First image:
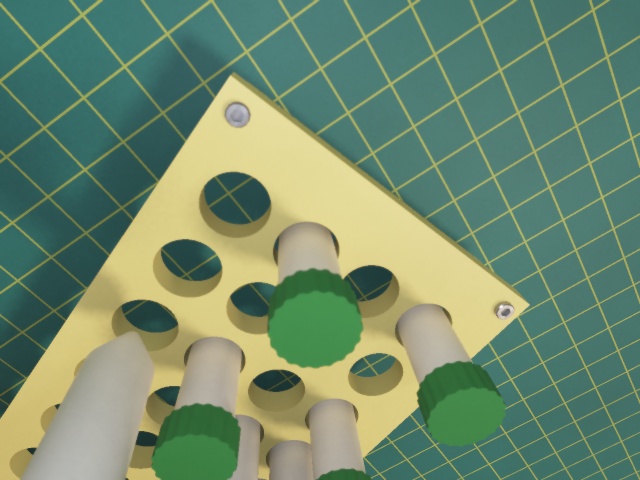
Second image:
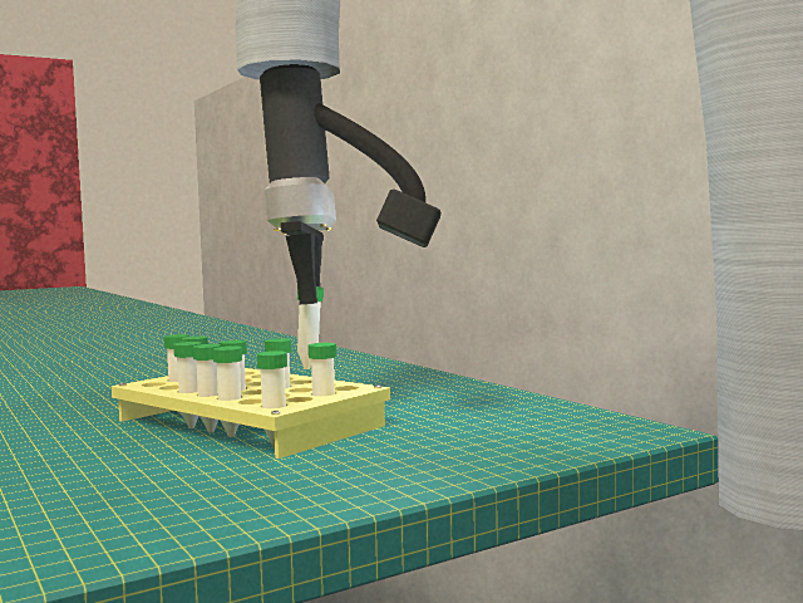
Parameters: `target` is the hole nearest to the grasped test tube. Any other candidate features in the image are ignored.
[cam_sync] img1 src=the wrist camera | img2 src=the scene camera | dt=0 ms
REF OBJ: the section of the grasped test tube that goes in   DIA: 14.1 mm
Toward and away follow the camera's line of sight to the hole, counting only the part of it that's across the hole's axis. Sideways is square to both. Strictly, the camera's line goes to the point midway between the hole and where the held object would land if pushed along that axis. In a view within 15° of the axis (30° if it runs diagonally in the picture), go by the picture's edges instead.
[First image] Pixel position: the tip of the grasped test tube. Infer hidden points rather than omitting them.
[132, 337]
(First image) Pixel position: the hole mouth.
[145, 326]
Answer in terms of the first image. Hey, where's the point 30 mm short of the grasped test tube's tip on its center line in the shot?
[93, 434]
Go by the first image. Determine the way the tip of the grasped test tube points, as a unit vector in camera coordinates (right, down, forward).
[-0.20, -0.34, 0.92]
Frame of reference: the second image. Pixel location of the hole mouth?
[302, 381]
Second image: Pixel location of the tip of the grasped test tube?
[306, 368]
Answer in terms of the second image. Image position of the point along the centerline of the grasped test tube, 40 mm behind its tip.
[309, 311]
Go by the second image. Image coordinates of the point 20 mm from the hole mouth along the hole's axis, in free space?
[301, 352]
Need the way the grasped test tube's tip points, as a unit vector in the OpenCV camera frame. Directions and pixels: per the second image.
[-0.07, 0.98, 0.18]
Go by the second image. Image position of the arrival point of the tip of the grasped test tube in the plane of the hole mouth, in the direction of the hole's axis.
[307, 381]
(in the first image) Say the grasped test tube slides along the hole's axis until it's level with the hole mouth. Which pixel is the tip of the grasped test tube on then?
[142, 315]
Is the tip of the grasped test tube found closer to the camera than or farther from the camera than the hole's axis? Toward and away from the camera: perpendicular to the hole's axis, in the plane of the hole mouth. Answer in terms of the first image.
closer
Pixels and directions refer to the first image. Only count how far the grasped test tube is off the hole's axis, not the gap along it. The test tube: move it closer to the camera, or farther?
Farther
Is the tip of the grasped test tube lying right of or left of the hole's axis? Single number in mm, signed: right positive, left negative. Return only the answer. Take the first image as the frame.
-2
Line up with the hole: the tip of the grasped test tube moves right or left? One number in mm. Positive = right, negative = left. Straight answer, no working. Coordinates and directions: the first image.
+2
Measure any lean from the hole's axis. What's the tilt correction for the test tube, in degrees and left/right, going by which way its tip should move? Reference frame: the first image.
2° right
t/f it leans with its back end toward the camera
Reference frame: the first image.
true
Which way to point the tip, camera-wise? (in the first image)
Toward the camera.
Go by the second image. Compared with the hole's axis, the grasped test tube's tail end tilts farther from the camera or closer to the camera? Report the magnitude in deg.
closer, 6 deg
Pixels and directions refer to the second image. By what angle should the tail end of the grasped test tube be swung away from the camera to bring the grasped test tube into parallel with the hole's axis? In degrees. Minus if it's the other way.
+6
